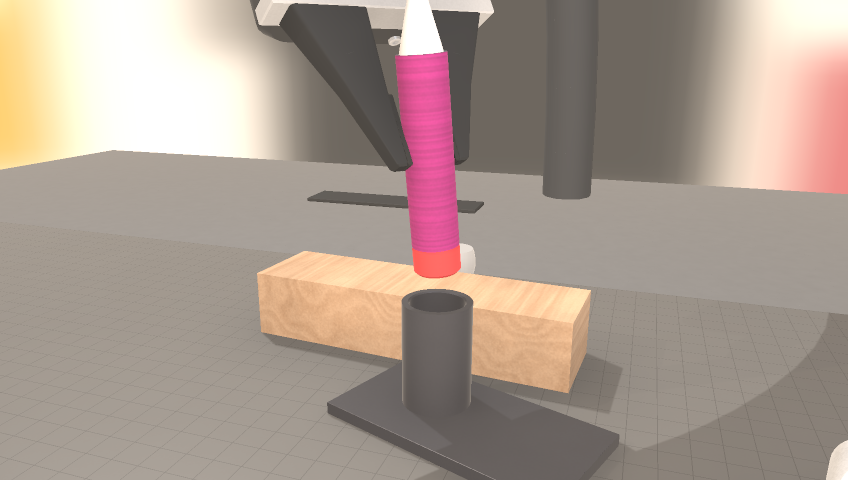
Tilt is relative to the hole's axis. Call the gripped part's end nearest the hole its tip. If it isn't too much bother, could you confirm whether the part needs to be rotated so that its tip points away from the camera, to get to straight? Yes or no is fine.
No
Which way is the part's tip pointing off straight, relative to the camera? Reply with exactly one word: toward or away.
away
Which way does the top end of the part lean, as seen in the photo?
Left
